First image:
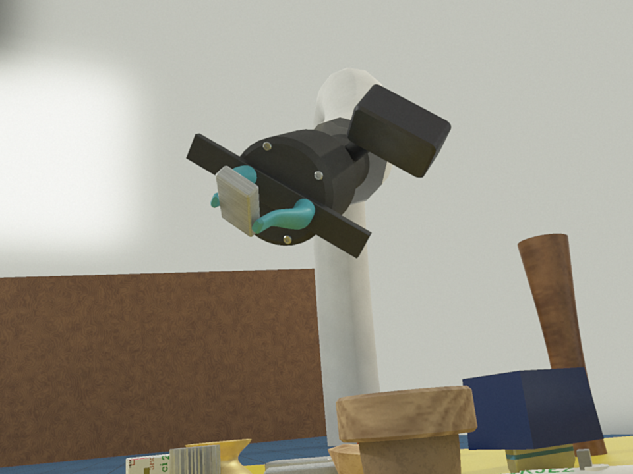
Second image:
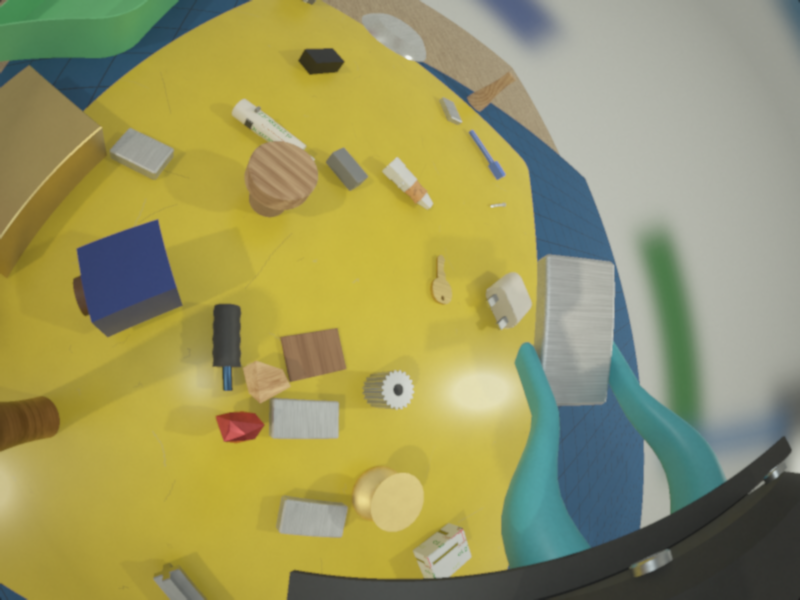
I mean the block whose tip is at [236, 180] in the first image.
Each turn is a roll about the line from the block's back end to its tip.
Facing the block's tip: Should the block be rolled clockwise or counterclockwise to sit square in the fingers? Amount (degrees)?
6° counterclockwise

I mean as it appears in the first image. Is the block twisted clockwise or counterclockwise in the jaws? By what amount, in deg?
6° clockwise
